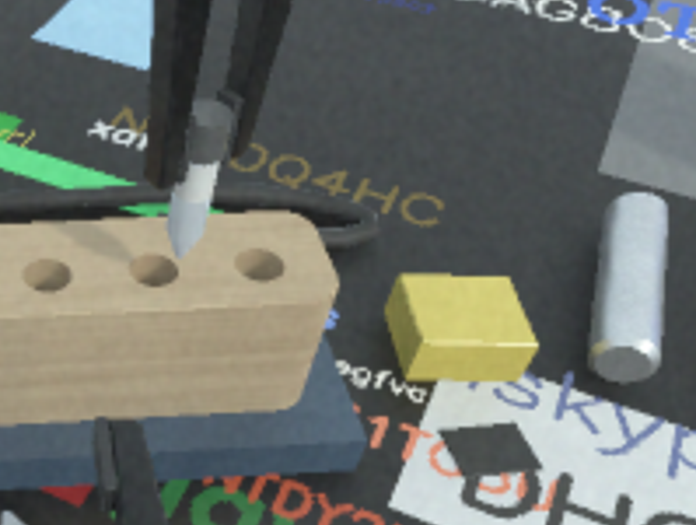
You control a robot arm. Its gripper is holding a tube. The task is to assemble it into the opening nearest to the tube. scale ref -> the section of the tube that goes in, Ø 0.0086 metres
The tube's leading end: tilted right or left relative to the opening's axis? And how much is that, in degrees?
Left, 1°
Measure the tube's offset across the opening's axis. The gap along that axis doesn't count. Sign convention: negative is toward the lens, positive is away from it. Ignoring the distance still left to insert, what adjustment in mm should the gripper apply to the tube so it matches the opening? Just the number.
5.2
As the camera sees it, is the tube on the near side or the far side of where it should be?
the near side
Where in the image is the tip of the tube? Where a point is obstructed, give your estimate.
[179, 255]
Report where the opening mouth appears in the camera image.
[153, 270]
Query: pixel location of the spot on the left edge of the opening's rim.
[128, 266]
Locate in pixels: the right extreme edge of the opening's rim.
[178, 273]
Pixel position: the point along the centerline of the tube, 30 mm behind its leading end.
[202, 142]
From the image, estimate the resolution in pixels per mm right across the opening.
4.2
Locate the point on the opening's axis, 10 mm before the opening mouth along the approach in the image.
[158, 237]
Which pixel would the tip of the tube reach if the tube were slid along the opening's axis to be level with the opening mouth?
[173, 287]
